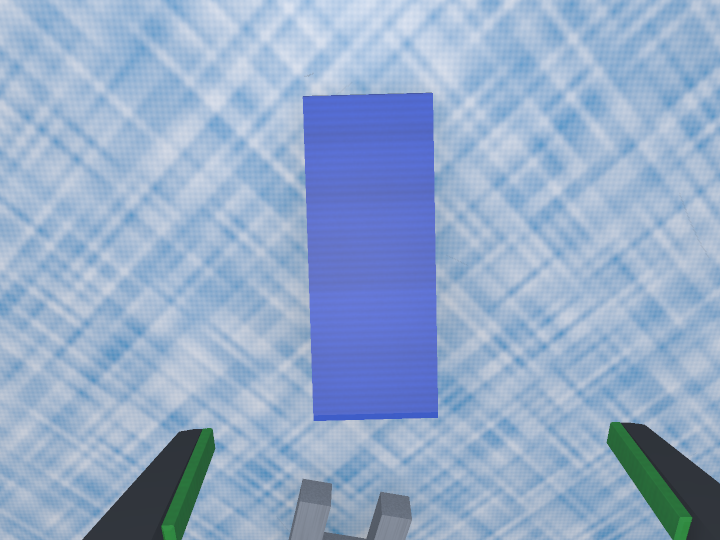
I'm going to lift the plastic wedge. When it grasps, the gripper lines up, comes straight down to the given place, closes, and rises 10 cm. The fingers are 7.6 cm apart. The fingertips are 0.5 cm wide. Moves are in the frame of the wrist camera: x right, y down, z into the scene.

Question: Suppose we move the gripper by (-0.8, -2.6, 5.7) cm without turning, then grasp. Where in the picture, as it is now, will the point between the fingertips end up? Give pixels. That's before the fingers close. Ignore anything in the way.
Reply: (367, 290)

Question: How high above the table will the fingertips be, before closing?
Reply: 1.0 cm

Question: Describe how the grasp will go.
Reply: It's held firmly, and lifts cleanly.

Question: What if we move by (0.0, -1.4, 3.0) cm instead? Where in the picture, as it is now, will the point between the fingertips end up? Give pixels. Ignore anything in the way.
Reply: (399, 341)

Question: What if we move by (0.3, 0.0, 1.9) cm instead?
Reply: (417, 408)

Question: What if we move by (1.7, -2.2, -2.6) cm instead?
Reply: (545, 337)
